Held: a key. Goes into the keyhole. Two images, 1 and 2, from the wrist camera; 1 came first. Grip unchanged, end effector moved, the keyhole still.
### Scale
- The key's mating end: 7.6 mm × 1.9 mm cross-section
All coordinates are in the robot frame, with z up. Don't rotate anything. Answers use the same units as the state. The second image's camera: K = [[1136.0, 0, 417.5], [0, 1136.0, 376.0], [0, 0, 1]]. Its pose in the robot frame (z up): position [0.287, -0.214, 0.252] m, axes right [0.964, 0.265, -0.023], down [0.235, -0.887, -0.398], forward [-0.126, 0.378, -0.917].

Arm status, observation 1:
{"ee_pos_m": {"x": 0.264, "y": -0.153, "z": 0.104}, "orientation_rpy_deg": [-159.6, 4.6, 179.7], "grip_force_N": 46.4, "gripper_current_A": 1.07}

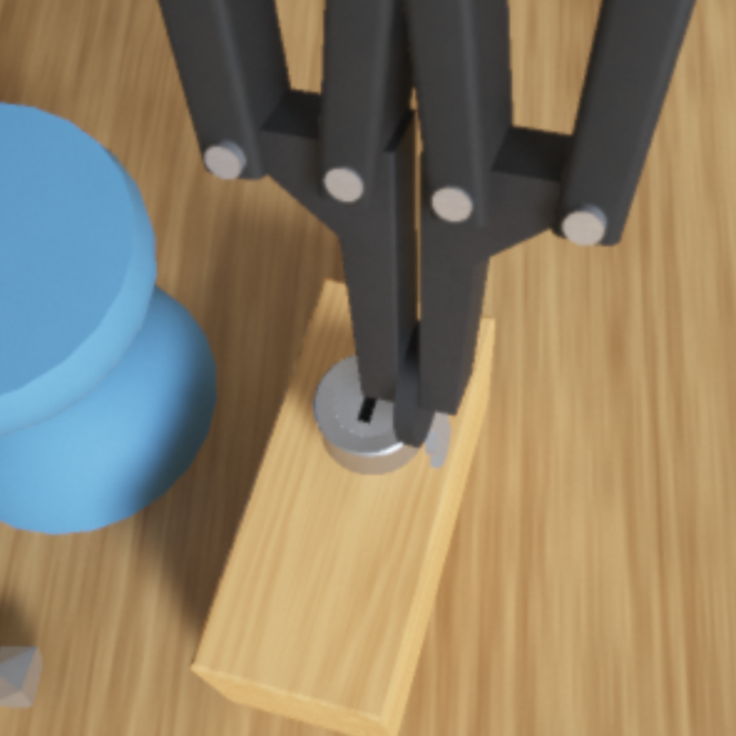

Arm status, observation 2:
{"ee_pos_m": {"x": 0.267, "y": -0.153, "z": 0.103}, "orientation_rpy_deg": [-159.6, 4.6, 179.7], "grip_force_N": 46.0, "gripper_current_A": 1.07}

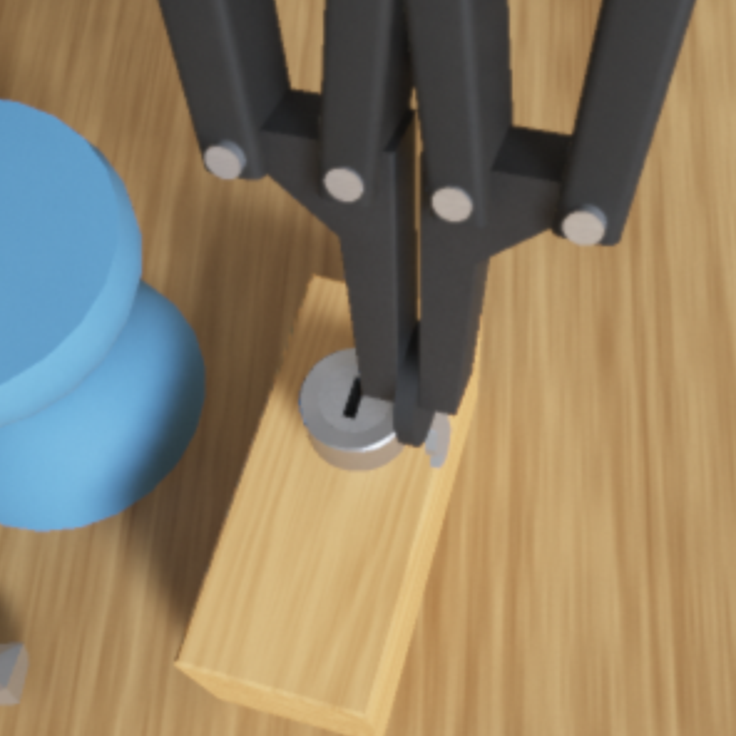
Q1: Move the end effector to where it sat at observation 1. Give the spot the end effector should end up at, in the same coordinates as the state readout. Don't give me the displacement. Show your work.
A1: Now at {"x": 0.267, "y": -0.153, "z": 0.103}
Move by {"x": -0.003, "y": 0.000, "z": 0.001}
x: 0.267 - 0.003 = 0.264
y: -0.153 + 0.000 = -0.153
z: 0.103 + 0.001 = 0.104
Answer: {"x": 0.264, "y": -0.153, "z": 0.104}
